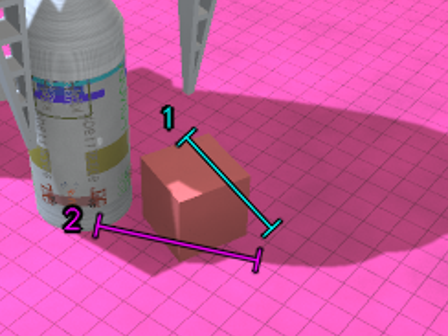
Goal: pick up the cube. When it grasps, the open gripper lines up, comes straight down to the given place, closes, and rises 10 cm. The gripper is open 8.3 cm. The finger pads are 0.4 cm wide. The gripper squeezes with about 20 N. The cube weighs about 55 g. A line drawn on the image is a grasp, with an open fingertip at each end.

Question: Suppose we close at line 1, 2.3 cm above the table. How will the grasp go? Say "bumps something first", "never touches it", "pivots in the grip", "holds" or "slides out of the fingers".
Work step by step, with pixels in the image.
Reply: Open fingertips: (186, 137) and (271, 228)
Way in: clear.
The fingers overlap it by 1.6 cm from their tips.
Width at the pads: 3.9 cm
Once gripped, the pads press on it head-on.
Weight: about 55 g
Center of mass: (194, 196), 1.9 cm horizontally from the middle of where it's gripped
The pads can hold that.
Answer: holds
